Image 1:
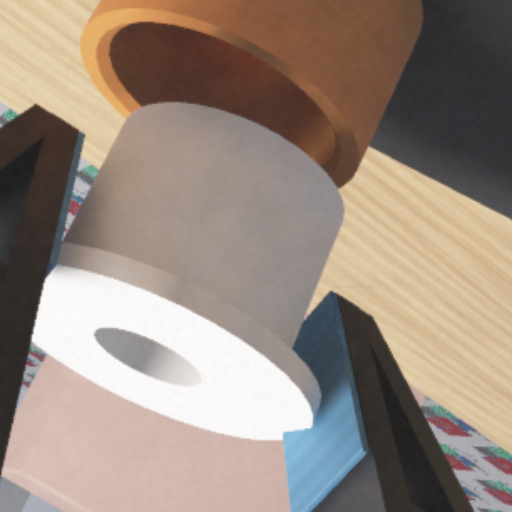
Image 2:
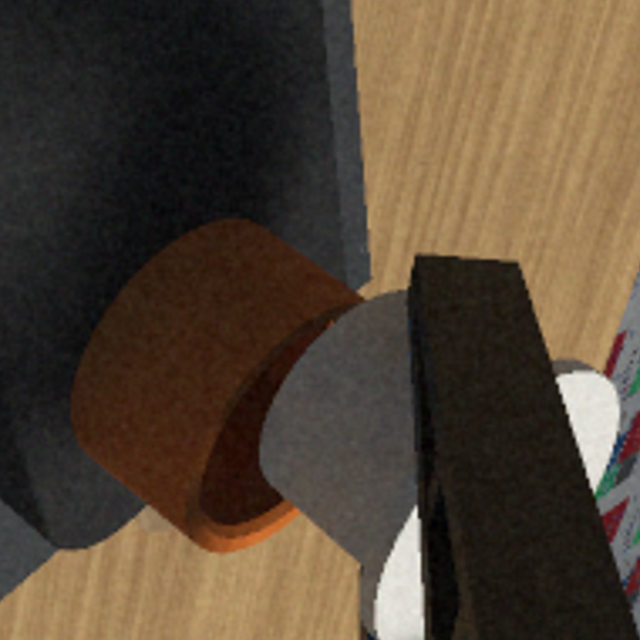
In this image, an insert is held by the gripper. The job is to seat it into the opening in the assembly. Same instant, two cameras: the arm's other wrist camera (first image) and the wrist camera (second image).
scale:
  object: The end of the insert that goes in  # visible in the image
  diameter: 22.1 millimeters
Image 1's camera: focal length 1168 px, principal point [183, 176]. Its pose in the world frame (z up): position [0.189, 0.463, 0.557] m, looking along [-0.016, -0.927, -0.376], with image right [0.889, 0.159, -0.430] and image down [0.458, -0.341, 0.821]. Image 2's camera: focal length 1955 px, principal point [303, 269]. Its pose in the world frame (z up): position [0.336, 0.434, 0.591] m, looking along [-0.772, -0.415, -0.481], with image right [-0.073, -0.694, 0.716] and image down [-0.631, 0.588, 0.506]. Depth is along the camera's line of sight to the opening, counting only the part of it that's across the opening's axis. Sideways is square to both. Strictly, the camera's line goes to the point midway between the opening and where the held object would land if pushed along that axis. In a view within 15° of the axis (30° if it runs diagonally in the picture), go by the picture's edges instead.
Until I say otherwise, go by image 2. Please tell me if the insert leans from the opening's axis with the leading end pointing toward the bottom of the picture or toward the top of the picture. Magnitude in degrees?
3° up
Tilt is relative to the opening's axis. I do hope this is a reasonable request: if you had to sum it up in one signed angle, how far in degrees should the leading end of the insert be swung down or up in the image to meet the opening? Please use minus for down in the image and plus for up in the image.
-3°
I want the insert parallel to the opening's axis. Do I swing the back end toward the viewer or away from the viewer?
Away
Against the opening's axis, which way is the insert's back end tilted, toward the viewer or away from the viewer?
Toward
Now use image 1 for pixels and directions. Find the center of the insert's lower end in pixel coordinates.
[230, 177]
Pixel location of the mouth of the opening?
[215, 109]
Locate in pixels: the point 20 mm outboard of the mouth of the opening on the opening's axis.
[115, 300]
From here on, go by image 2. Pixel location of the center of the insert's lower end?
[351, 393]
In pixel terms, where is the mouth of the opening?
[293, 430]
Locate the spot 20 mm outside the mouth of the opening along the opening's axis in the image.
[456, 554]
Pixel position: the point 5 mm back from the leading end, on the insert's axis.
[388, 424]
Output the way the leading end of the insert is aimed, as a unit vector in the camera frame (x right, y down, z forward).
[-0.67, -0.52, 0.53]
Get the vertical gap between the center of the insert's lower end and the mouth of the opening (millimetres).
3.3
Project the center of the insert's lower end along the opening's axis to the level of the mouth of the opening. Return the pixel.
[325, 373]
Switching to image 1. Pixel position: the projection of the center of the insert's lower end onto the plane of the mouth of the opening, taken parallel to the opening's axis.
[245, 148]
